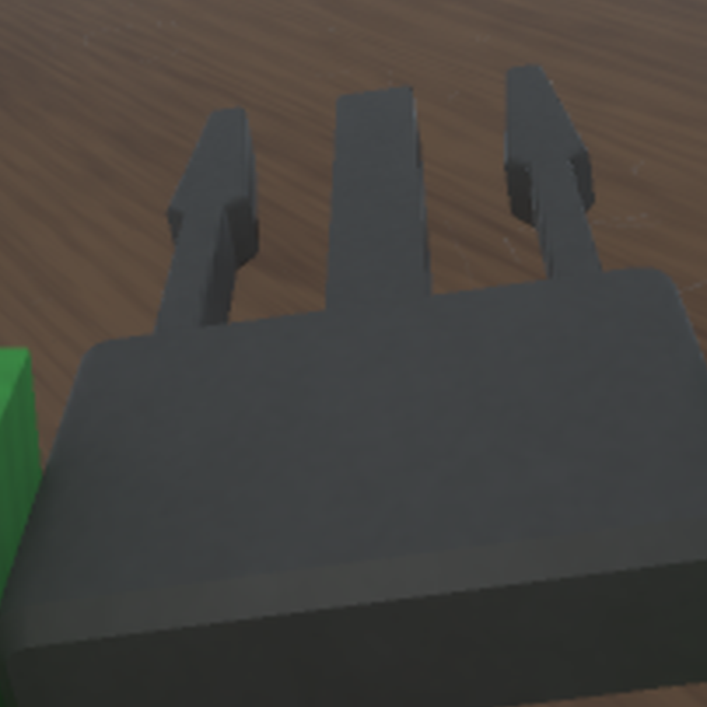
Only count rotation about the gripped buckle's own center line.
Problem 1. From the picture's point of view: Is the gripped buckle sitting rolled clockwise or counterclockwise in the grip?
Counterclockwise
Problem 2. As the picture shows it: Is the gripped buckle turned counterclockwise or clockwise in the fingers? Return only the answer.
Counterclockwise
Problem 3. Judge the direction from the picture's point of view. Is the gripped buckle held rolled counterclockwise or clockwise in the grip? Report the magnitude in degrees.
8.7° counterclockwise
